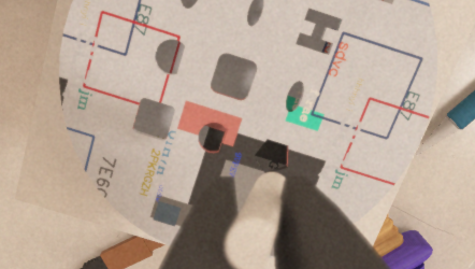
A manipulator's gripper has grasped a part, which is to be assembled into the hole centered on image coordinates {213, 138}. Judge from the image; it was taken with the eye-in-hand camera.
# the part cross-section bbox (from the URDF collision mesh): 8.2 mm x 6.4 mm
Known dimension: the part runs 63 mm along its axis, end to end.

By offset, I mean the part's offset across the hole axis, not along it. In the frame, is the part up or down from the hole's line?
It's down from the line in the frame.
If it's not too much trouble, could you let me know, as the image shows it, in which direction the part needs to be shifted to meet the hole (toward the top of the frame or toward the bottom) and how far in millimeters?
Toward the top of the frame, 3.1 mm
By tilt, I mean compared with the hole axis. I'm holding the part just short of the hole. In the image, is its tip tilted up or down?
Down
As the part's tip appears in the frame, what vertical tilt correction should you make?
Tip tilted up
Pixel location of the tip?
(271, 189)
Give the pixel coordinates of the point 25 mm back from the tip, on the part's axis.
(266, 205)
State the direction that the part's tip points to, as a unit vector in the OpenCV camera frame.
[0.19, -0.21, 0.96]
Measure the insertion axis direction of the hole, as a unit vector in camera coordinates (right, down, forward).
[0.05, -0.37, 0.93]
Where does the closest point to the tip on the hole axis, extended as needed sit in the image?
(213, 175)
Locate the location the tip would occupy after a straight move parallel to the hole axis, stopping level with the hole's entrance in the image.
(259, 148)
